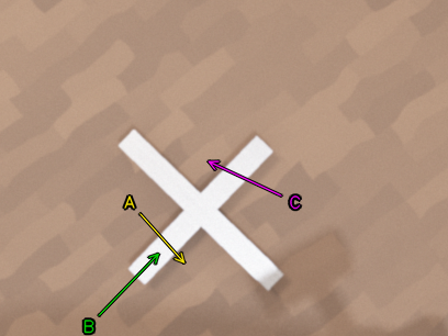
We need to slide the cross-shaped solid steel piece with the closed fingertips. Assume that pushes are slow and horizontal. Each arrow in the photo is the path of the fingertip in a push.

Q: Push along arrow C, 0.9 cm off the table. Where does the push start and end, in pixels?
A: From (281, 195) to (209, 161)

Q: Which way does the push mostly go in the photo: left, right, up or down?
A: left

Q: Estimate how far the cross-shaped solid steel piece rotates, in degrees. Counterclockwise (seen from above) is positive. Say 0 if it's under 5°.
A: 26
